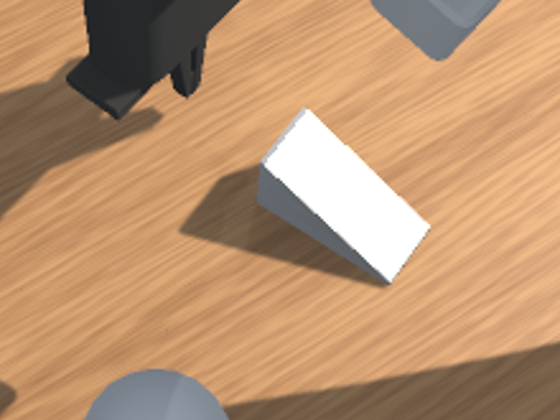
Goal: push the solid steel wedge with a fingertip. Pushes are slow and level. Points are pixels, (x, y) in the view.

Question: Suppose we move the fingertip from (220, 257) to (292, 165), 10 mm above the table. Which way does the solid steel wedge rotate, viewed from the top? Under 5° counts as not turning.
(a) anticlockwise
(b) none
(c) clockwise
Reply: c
